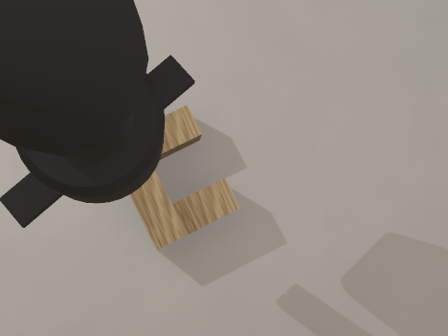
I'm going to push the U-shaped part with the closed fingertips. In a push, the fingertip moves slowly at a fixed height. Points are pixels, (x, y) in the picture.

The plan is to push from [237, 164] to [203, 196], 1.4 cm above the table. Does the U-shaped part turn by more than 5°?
Yes
